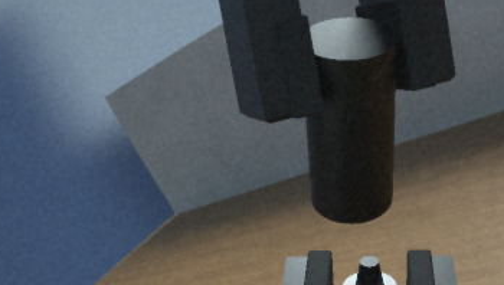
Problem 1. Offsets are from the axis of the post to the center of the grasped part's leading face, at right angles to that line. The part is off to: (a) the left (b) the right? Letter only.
a
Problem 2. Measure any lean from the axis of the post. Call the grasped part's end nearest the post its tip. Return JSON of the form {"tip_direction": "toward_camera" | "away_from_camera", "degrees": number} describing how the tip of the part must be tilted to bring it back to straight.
{"tip_direction": "toward_camera", "degrees": 9.9}
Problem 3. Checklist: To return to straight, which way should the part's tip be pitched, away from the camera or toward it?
The tip should be pitched 9.9° toward the camera.
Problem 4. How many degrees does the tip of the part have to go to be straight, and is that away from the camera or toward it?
9.9°, toward the camera
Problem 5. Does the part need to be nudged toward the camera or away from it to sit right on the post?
Toward it
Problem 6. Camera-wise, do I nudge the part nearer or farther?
nearer
